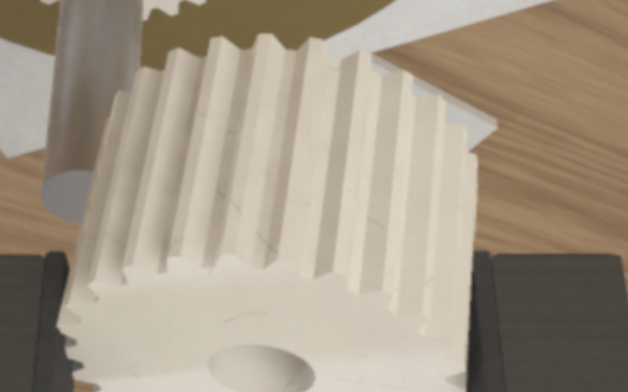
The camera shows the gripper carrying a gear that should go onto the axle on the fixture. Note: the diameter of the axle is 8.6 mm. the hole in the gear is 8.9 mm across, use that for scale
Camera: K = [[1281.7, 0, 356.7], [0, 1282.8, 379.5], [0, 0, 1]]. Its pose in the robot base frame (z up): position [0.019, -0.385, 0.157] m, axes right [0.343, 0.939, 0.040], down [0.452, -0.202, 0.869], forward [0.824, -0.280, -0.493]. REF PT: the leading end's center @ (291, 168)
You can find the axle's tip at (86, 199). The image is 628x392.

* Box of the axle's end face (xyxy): [40, 170, 131, 225]
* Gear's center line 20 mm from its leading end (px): (263, 361)
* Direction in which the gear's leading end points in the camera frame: [0.09, -0.87, 0.48]
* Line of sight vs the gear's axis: 52°
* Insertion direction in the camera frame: [-0.04, -0.87, 0.49]
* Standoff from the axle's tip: 0.0037 m
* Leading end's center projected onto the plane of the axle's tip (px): (290, 136)
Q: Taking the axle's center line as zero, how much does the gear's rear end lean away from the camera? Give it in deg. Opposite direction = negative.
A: 1
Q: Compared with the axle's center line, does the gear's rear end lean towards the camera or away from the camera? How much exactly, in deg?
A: Away, 1°
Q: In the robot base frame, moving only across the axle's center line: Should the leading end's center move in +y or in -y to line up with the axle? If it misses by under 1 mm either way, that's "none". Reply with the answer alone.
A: -y
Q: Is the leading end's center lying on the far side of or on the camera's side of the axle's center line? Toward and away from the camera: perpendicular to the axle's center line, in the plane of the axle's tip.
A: Camera's side
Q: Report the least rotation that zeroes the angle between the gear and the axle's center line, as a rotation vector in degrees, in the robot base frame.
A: [-7, 2, 0]
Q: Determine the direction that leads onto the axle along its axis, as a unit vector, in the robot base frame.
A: [0.00, 0.00, -1.00]
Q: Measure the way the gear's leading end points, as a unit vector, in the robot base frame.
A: [0.04, 0.12, -0.99]
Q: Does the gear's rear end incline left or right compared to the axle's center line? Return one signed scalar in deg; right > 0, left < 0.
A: -7
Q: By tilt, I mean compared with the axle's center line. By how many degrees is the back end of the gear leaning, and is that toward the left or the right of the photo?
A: 7°, toward the left.
